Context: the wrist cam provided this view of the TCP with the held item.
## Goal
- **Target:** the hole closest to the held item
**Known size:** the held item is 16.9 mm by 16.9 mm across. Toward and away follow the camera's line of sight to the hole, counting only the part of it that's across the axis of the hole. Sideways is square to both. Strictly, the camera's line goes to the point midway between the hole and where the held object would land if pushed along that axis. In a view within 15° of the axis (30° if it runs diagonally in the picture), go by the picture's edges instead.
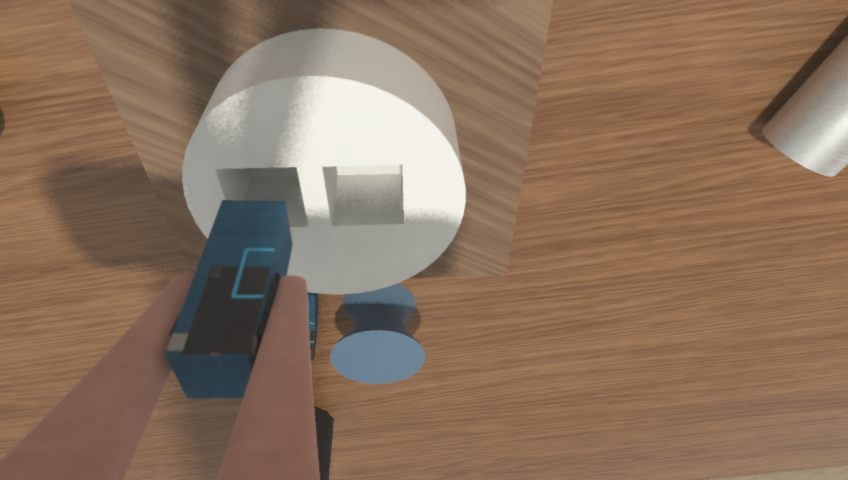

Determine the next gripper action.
Turn the held item 3° counterclockwise, as seen from its rear end. Then slide it straight in.

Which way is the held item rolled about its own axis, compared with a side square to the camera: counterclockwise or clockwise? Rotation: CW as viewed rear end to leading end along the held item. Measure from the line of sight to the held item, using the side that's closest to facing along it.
counterclockwise

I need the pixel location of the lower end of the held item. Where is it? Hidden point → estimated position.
(259, 222)

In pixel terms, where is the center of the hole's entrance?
(264, 199)

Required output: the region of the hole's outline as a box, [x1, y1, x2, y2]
[214, 167, 308, 228]

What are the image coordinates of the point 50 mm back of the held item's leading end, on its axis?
(216, 378)

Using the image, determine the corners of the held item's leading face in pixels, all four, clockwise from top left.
(225, 200), (283, 201), (290, 242), (236, 242)

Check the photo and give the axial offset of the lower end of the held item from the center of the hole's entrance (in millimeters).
10 mm

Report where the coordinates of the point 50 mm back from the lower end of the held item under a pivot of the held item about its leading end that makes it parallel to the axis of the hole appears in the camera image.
(216, 378)

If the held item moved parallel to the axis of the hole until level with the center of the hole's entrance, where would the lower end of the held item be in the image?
(265, 200)
